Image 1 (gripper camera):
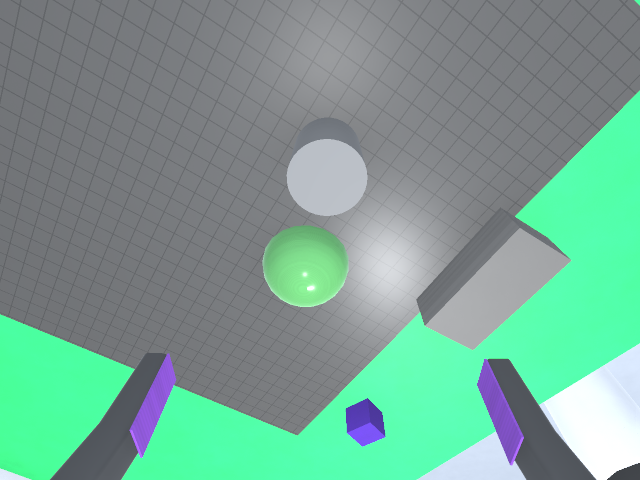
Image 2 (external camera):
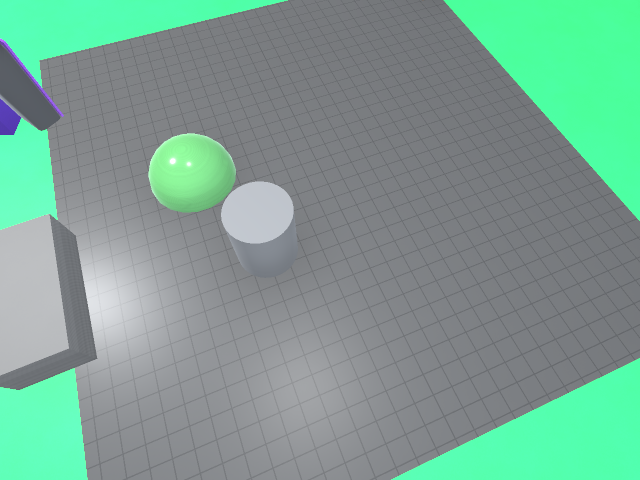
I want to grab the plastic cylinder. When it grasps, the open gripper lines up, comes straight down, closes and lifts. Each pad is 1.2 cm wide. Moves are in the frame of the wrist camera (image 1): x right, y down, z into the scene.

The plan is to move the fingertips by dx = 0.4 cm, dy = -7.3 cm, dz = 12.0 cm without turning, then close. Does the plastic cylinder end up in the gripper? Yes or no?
No

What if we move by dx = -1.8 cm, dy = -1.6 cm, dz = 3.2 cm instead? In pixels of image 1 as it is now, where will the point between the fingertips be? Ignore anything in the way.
(279, 302)

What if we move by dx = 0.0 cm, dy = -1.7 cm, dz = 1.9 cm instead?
(324, 306)
